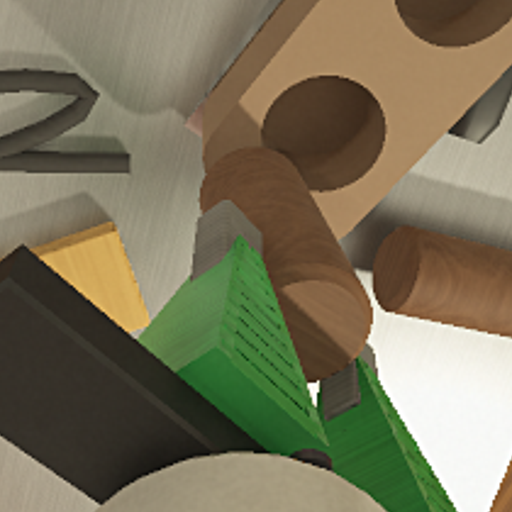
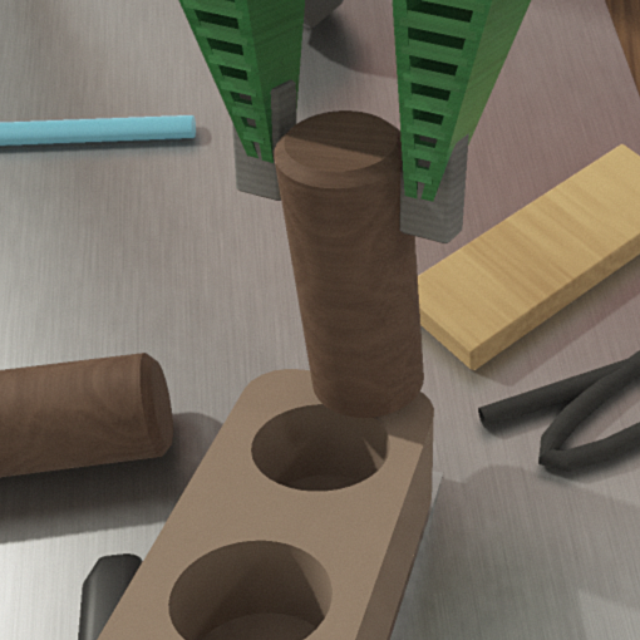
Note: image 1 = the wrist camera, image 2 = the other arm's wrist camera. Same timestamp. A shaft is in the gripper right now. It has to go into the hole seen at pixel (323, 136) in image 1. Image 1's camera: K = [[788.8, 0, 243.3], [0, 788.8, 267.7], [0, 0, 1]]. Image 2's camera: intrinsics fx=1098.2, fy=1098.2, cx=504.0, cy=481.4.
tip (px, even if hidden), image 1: (250, 193)
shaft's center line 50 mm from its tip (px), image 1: (295, 306)
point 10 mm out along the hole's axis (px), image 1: (329, 155)
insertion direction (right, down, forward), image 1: [-0.04, -0.55, 0.84]
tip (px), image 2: (369, 385)
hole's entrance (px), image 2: (321, 445)
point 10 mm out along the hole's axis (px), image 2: (318, 406)
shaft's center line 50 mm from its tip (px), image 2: (345, 181)
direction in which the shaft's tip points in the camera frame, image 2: [-0.01, 0.67, 0.75]
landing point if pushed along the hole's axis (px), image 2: (369, 391)
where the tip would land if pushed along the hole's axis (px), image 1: (249, 190)

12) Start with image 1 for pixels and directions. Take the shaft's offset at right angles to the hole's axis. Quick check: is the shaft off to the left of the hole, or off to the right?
It's off to the left.

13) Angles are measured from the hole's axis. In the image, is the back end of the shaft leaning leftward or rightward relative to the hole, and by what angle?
Rightward, 7.0°

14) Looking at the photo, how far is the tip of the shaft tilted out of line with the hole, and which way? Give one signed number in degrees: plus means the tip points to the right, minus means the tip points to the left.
-7.0°

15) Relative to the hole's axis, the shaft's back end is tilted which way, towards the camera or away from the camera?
towards

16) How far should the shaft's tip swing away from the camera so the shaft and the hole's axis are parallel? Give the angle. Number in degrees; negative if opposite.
-3.5

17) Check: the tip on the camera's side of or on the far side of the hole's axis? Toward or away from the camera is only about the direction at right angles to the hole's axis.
far side

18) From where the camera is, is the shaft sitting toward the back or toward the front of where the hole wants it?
back
